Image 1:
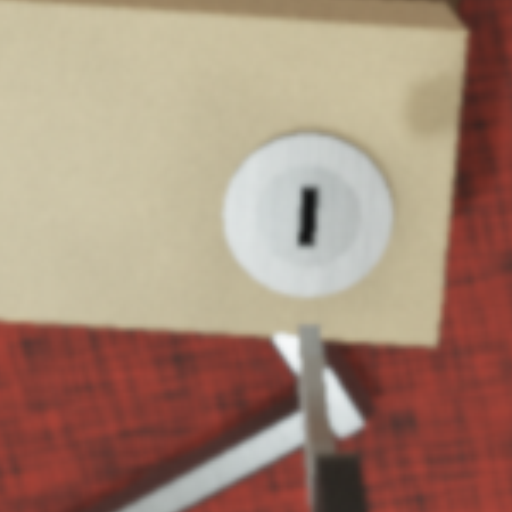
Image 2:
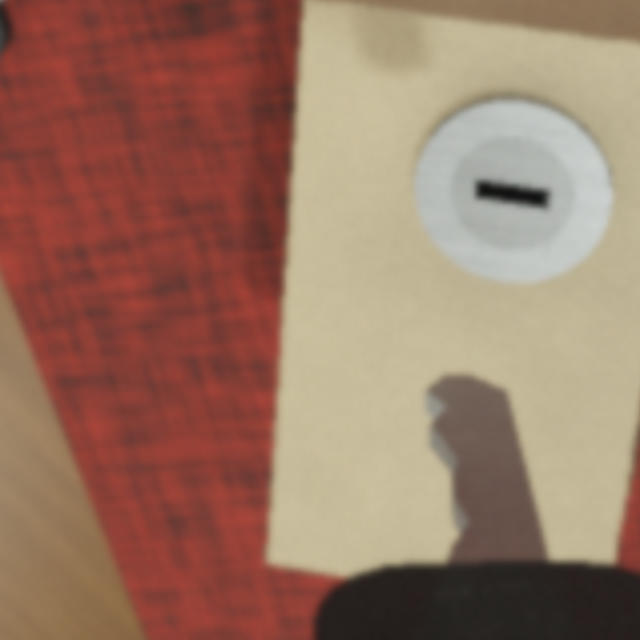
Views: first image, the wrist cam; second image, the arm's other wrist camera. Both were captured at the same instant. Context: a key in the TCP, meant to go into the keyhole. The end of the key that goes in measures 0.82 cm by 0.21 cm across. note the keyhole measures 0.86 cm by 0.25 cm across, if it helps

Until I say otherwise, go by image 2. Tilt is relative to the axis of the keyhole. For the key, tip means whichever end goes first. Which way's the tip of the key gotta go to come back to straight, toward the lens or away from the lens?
Toward
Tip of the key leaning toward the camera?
No
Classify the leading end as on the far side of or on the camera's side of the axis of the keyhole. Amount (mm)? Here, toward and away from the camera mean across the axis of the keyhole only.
camera's side, 0.1 mm
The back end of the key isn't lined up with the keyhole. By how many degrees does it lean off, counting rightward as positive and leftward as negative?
+12°
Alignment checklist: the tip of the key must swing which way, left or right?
right
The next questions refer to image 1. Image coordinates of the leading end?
(307, 333)
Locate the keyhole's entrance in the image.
(308, 216)
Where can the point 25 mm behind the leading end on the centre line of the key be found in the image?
(325, 497)
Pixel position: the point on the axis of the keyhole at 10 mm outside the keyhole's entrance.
(307, 238)
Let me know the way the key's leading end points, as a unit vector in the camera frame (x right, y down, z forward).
[-0.08, -0.45, 0.89]
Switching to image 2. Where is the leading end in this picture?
(457, 385)
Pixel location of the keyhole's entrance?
(512, 194)
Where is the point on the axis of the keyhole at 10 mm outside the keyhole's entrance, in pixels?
(501, 230)
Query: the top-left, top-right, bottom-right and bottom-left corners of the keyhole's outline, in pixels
(476, 178), (551, 189), (548, 209), (473, 198)
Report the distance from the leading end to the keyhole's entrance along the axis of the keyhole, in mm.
43.5 mm
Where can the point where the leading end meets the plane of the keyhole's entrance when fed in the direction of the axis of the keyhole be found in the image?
(512, 193)
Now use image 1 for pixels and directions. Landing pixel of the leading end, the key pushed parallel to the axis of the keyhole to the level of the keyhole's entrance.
(309, 217)
